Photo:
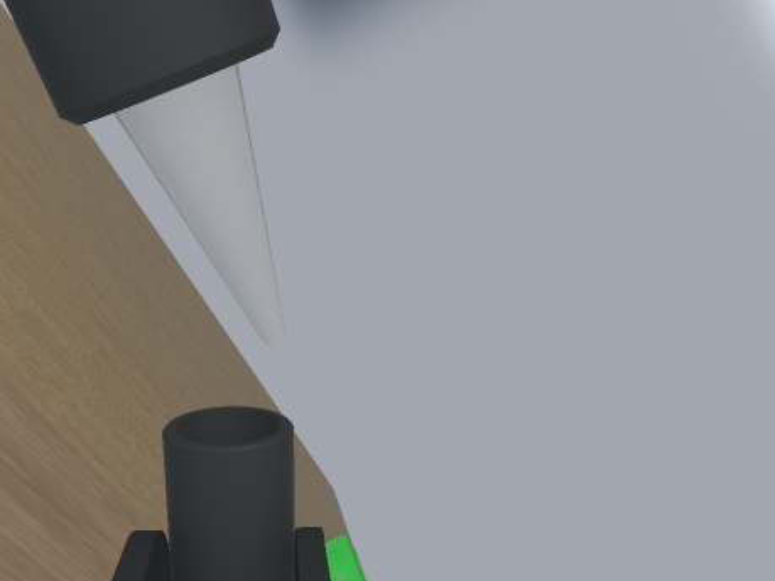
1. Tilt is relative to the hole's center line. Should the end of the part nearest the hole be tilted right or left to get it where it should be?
left
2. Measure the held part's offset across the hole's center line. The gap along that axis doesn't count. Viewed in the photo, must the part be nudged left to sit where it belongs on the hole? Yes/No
Yes
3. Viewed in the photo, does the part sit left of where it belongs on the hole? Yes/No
No
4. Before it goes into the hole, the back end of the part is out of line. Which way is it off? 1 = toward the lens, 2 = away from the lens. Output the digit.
1
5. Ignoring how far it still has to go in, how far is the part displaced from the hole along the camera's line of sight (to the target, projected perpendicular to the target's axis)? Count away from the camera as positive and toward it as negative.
-11.7 mm
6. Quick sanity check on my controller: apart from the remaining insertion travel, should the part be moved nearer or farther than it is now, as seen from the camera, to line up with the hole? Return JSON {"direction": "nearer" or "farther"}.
{"direction": "farther"}
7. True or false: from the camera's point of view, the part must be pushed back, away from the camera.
True
